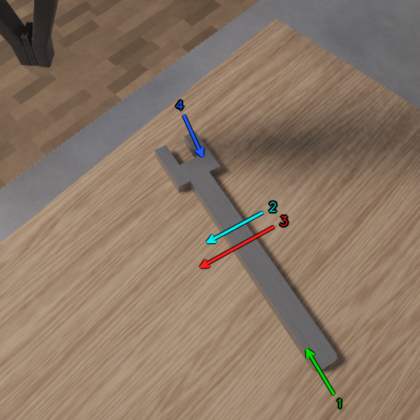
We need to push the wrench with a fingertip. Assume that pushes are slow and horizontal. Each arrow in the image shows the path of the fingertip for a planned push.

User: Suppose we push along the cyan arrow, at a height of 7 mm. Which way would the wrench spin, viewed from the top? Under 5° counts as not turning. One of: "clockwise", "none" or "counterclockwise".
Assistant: counterclockwise
